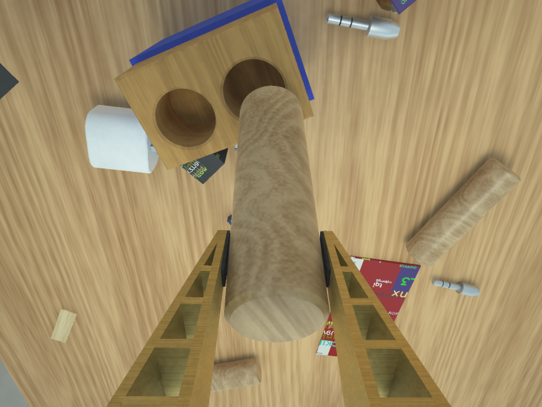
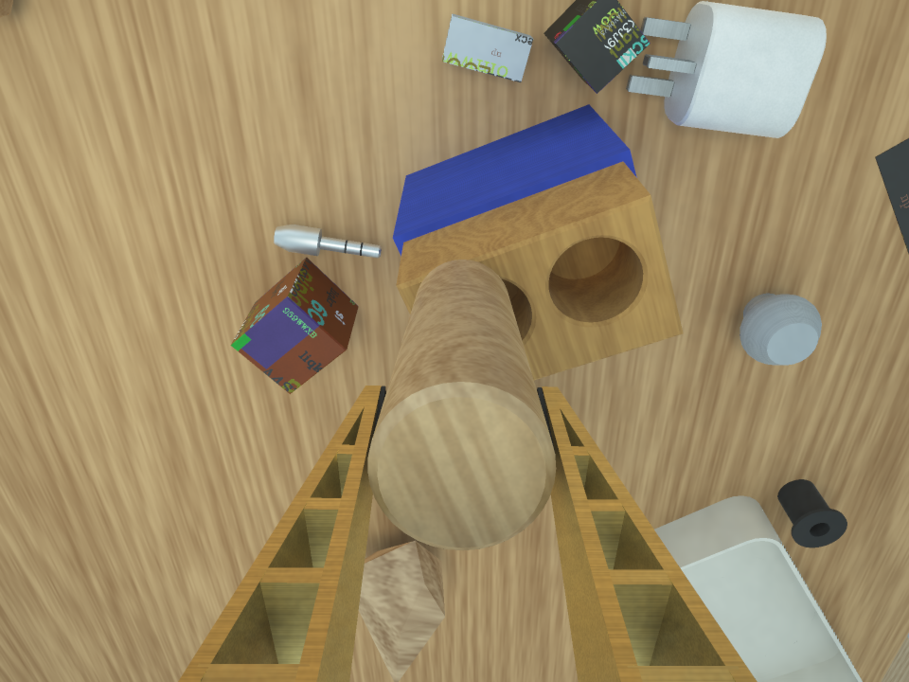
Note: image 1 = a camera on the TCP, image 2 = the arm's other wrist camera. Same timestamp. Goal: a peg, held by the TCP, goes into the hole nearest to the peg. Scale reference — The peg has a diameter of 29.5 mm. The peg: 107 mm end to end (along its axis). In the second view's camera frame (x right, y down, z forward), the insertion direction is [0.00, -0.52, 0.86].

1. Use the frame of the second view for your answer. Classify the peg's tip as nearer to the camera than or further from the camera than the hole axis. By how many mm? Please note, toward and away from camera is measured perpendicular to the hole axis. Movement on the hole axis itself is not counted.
Nearer, 8.7 mm

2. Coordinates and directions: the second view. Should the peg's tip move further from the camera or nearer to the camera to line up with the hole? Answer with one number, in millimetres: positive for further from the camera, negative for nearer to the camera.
8.7

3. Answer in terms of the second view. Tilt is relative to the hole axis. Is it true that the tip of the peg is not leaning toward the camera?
Yes

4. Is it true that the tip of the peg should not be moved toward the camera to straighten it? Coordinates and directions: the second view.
No
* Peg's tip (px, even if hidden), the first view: [271, 112]
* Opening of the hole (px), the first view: [254, 92]
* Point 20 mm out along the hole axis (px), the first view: [252, 105]
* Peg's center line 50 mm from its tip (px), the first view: [273, 182]
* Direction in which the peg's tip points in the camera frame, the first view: [-0.01, -0.71, 0.71]
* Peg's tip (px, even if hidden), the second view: [462, 305]
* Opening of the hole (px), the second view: [486, 319]
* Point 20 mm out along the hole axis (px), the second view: [489, 352]
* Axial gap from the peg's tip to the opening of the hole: 4.9 mm
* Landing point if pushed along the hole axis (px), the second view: [462, 297]
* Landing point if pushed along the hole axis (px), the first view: [271, 109]

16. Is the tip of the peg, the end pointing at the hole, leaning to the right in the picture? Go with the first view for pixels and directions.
No

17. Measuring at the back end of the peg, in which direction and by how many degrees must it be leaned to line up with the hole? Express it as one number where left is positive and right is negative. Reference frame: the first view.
+2°
